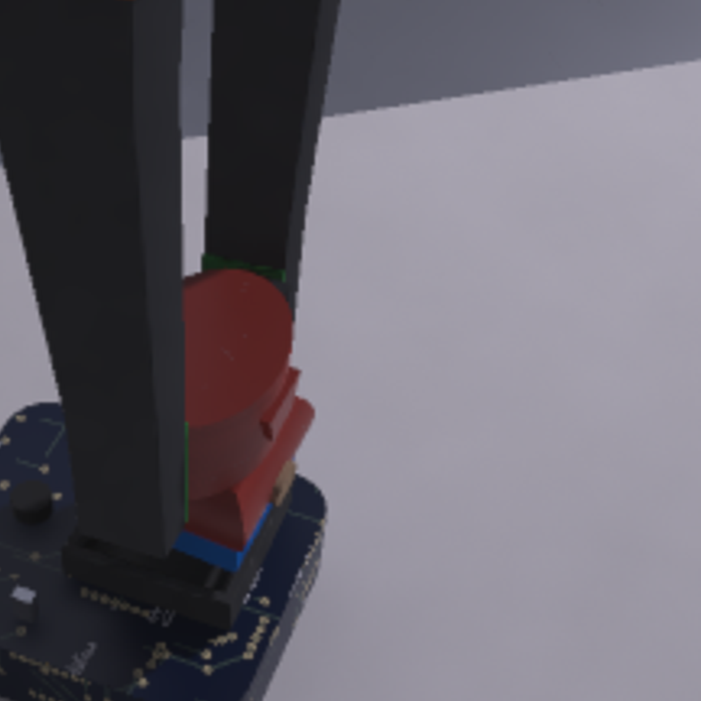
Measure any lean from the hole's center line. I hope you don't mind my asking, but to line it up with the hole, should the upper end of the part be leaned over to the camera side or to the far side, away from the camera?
Far side
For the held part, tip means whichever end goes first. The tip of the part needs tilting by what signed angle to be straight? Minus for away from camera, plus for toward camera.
+4°
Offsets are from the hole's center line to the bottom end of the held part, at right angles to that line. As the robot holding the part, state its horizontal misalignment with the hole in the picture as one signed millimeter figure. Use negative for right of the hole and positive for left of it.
-3.4 mm
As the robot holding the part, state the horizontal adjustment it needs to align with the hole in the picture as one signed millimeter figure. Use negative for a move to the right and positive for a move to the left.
+3.4 mm
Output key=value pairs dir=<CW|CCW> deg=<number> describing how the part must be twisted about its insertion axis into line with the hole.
dir=CCW deg=3
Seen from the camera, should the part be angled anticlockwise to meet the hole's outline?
Yes
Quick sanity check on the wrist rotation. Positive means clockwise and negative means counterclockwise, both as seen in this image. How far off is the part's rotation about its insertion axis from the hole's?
3°
